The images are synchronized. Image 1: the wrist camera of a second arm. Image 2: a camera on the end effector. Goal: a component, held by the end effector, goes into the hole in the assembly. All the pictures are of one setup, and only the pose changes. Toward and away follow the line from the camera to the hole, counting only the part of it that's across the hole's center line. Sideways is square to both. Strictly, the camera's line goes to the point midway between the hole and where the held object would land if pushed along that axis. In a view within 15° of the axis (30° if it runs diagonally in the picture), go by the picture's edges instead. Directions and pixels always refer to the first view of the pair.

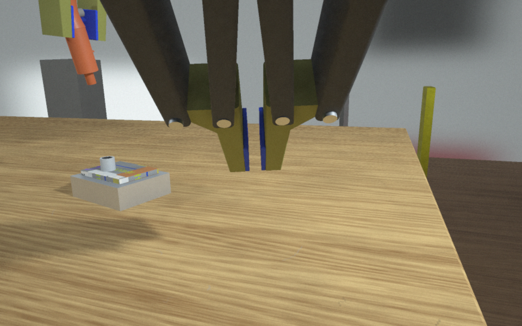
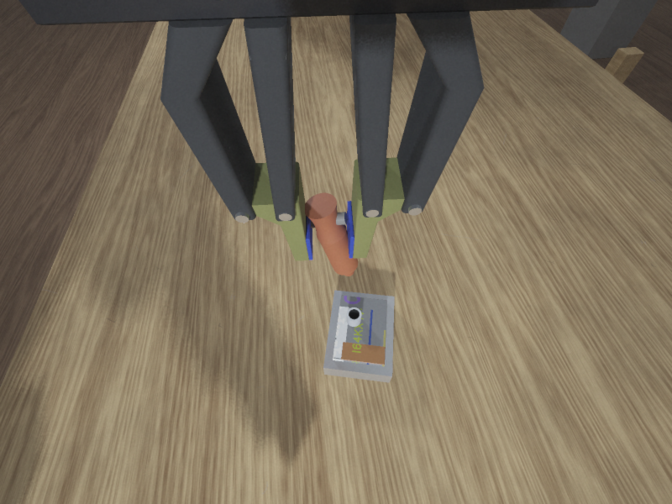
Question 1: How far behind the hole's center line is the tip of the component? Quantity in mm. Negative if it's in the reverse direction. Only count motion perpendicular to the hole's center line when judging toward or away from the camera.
-2.3

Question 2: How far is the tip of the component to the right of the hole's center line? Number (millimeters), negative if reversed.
-4.2
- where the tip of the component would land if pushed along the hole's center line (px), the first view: (101, 158)

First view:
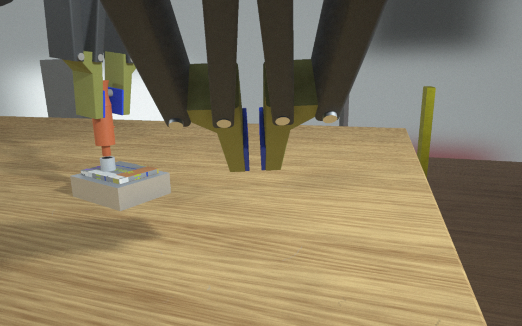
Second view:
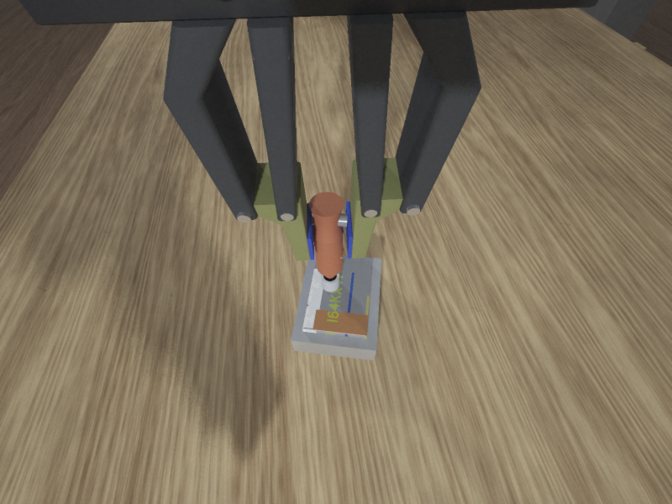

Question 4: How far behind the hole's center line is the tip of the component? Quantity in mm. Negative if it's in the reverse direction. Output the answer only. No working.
0.0

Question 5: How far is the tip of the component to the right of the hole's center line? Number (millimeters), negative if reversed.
0.0
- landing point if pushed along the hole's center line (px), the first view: (107, 157)

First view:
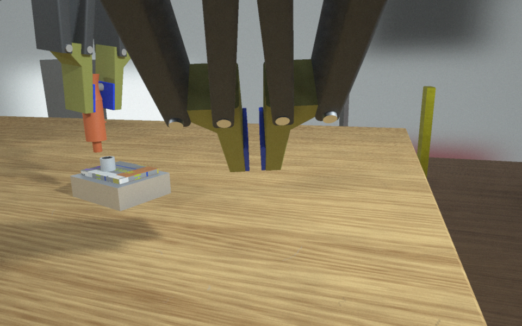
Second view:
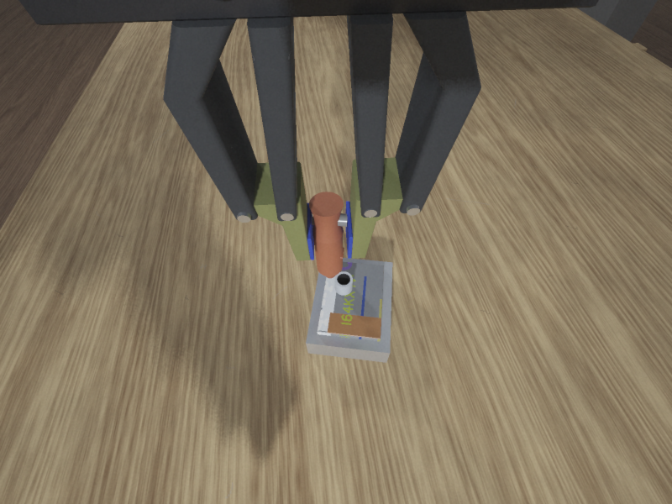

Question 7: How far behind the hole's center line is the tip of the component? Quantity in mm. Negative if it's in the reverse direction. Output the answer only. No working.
-4.9

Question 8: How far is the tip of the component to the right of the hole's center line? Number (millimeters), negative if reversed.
-5.8
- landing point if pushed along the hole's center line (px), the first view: (98, 159)
